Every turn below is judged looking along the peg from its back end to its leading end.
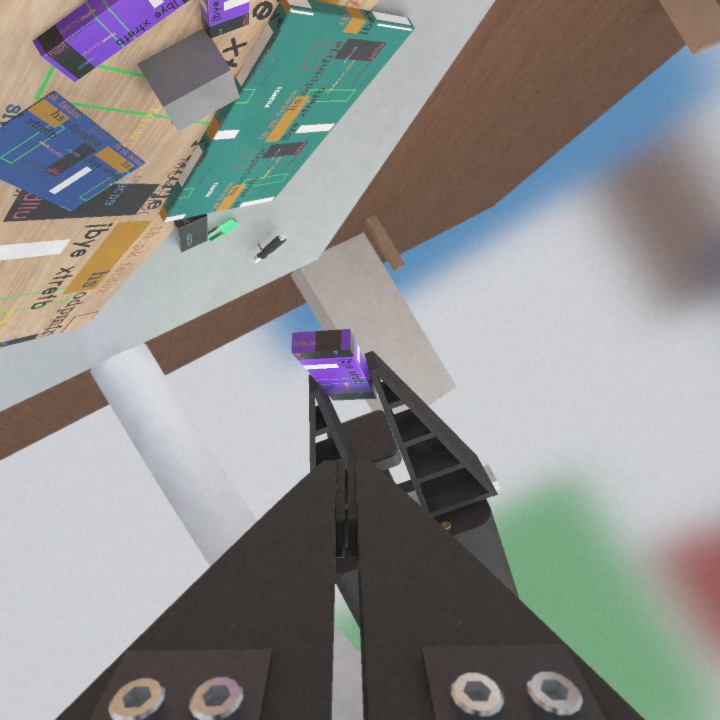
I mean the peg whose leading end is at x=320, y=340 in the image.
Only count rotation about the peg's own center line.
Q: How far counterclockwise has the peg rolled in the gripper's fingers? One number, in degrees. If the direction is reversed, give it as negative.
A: 18

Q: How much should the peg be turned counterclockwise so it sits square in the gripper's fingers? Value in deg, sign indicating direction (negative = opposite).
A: -18
